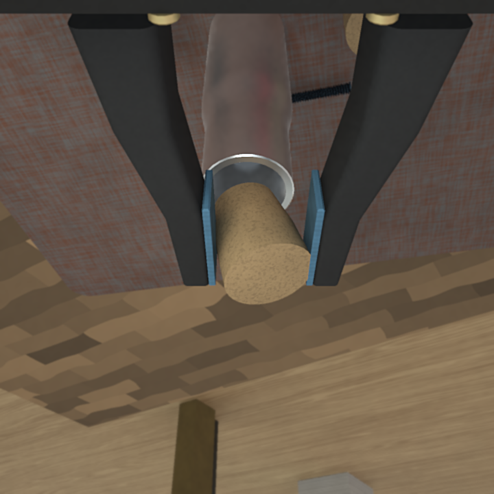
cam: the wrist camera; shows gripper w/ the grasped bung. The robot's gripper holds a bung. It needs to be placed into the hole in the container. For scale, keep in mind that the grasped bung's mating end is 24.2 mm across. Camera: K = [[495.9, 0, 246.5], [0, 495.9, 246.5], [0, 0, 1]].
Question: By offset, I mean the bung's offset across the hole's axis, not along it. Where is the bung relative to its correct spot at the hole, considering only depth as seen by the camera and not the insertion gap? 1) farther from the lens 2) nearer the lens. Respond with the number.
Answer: 1
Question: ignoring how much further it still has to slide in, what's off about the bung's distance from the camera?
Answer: it's too far
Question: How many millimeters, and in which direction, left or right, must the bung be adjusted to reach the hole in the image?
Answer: 0.8 mm, right
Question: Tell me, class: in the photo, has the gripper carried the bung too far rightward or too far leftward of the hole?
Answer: It has carried it too far leftward.
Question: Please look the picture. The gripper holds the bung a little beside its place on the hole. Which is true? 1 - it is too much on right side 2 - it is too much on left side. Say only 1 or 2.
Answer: 2
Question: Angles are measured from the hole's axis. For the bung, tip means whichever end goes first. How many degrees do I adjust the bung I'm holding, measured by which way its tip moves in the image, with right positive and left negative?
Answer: 14.2°
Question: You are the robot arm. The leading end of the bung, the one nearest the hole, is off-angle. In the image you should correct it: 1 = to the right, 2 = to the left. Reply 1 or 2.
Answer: 1
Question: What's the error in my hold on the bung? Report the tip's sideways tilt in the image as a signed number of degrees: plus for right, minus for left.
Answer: -14.2°
